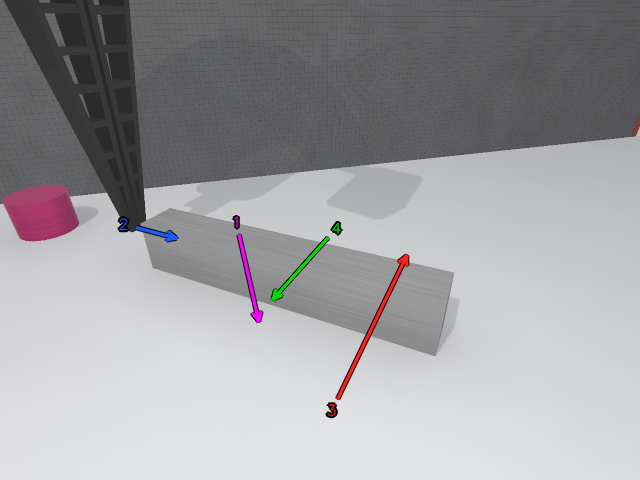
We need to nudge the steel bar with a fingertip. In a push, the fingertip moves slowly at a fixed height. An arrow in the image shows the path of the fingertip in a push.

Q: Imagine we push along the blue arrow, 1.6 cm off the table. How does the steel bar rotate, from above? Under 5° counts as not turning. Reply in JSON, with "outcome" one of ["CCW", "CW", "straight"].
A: {"outcome": "straight"}
